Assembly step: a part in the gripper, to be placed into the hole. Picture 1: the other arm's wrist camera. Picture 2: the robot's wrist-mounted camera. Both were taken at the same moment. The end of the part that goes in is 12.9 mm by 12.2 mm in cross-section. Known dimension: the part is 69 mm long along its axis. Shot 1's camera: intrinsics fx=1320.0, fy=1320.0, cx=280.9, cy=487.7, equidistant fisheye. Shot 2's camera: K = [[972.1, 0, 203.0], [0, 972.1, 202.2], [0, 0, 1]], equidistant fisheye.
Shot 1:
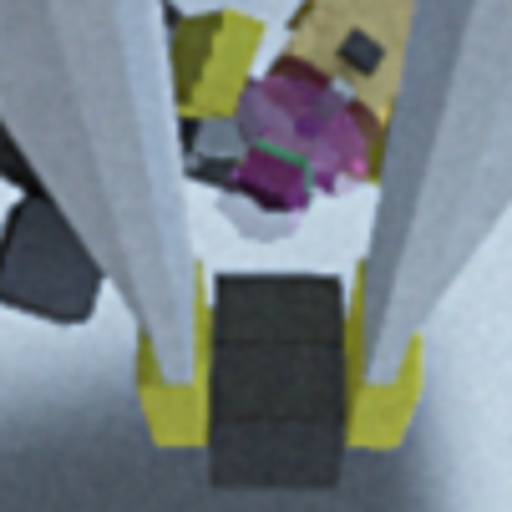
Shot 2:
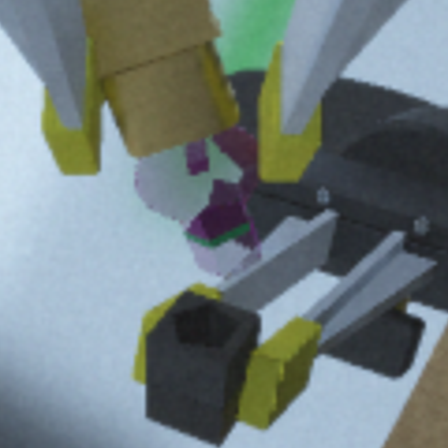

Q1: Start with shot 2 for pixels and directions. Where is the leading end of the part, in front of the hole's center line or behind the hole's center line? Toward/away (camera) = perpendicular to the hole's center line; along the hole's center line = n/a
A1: behind
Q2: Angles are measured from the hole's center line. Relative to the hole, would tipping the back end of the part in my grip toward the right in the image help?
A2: Yes
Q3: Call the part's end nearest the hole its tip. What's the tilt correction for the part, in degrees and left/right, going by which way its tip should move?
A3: 21.5° left
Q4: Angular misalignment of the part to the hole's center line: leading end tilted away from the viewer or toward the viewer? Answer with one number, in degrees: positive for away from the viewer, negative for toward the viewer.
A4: -4.0
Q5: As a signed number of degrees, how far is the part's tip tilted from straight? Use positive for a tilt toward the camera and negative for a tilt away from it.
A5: +4.0°
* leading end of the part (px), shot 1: (254, 212)
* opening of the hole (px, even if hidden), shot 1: (277, 311)
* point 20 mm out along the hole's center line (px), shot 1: (277, 207)
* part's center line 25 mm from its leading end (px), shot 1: (314, 115)
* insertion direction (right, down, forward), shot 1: [0.00, 0.85, -0.53]
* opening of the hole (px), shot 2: (204, 325)
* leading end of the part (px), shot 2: (232, 258)
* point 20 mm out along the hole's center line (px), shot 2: (209, 244)
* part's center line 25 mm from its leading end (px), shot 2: (188, 144)
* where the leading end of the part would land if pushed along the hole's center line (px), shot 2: (228, 320)
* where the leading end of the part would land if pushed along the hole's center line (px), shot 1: (253, 294)
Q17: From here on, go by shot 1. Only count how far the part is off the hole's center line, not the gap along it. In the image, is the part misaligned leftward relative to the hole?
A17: Yes
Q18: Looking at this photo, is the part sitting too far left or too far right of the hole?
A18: It's sitting too far left.
